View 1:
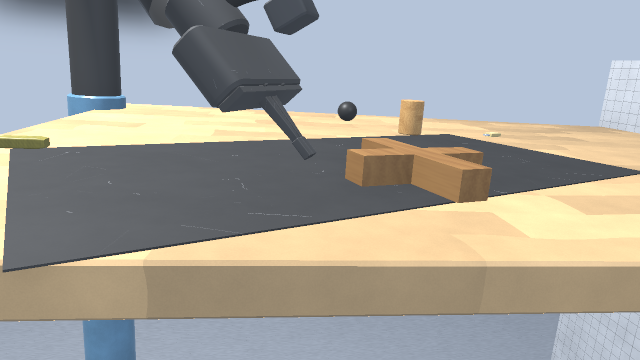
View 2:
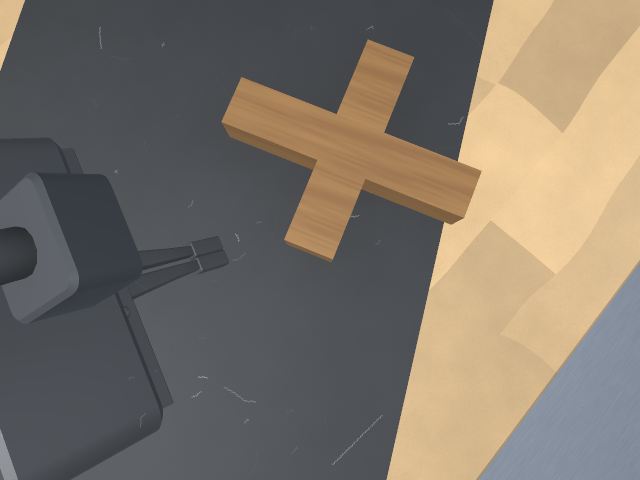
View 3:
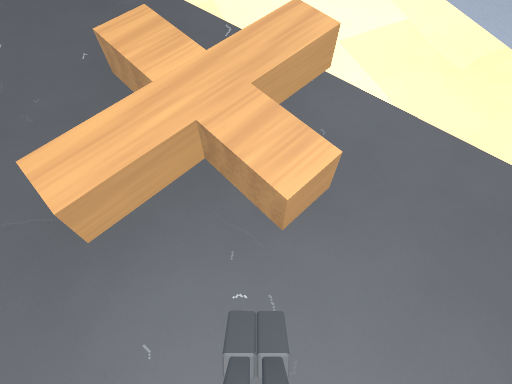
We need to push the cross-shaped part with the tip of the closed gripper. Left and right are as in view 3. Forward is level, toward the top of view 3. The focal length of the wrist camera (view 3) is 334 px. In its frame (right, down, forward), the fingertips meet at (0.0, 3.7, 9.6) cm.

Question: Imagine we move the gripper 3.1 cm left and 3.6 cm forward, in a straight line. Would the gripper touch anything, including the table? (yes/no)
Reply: no

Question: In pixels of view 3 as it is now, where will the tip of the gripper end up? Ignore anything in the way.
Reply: (165, 209)

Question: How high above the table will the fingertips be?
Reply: 1.2 cm
